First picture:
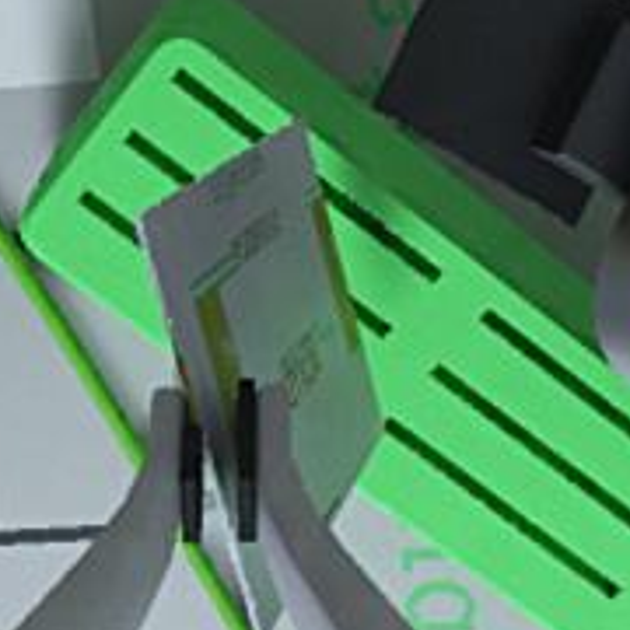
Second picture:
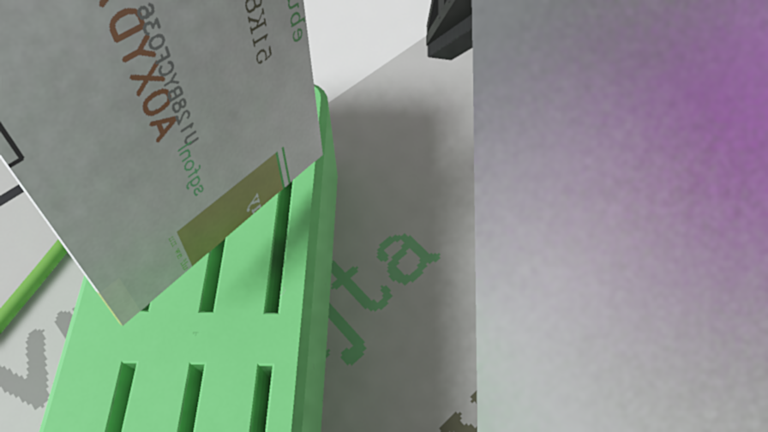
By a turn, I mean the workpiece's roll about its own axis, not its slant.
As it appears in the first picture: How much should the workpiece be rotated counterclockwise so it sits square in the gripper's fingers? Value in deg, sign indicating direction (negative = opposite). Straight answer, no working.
-14

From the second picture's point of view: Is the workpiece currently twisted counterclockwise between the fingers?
Yes

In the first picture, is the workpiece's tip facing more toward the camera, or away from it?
Away

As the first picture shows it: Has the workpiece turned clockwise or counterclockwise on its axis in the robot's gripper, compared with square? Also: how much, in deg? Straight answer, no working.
14° counterclockwise
